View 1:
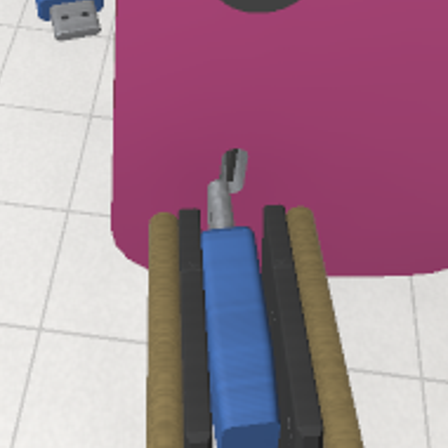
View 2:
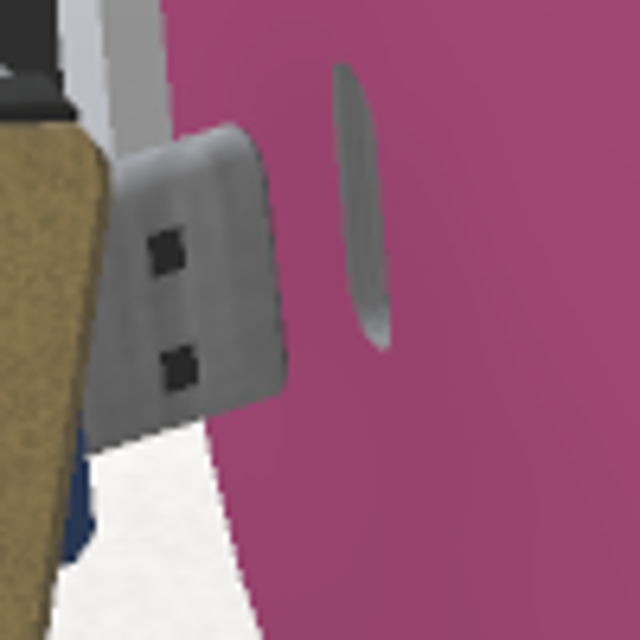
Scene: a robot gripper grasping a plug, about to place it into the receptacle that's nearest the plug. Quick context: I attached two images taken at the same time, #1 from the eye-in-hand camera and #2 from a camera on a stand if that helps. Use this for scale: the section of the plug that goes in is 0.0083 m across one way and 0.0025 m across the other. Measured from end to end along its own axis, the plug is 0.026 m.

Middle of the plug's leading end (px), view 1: [217, 198]
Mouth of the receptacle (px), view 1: [233, 171]
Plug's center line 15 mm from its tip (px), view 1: [234, 330]
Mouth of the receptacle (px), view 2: [361, 206]
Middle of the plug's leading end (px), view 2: [261, 257]
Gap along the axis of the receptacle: 2 mm
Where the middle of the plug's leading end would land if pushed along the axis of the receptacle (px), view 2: [339, 234]
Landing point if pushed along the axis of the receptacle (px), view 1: [216, 180]
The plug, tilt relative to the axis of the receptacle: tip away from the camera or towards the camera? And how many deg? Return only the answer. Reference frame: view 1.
0 degrees
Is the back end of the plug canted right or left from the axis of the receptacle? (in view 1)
Right
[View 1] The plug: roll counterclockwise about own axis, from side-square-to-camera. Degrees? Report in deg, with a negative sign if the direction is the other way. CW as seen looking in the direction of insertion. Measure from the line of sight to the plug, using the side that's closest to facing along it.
-5
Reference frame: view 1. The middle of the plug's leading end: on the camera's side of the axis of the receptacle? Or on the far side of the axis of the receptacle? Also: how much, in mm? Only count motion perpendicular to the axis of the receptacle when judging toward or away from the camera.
2 mm to the far side
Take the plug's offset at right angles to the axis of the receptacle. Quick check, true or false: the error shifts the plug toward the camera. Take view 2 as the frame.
False
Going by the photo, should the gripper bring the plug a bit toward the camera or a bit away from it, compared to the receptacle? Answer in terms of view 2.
A bit toward the camera, 3 mm.
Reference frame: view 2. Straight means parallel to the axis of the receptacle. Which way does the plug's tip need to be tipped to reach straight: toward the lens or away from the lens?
Toward the lens, by 3°.
